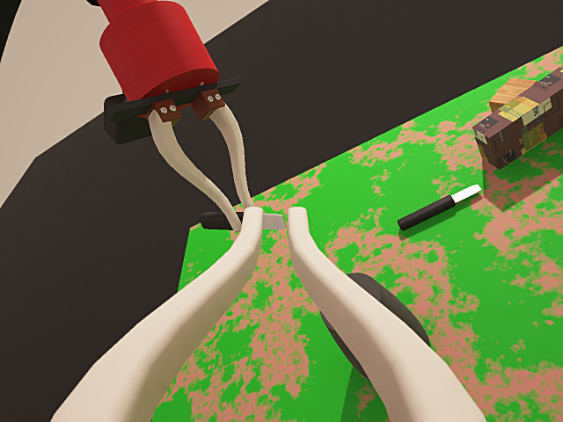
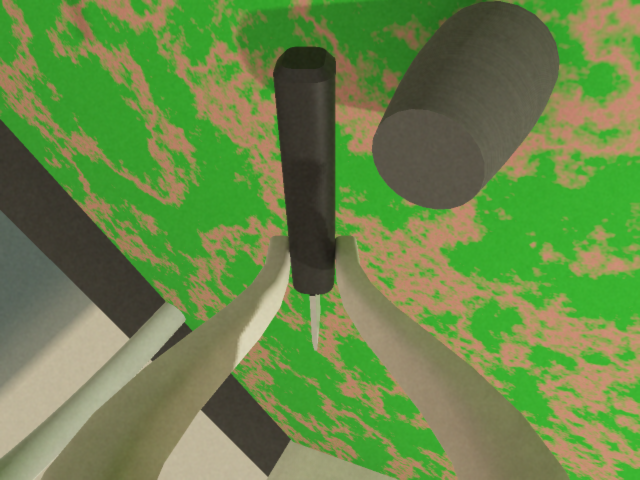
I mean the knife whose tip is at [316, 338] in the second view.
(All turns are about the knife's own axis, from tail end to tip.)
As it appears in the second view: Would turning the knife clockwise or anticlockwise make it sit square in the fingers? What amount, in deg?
anticlockwise, 5 deg
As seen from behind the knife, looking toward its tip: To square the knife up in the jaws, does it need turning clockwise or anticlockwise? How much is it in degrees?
anticlockwise, 5 deg
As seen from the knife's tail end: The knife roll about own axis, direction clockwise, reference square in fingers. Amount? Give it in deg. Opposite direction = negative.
+5
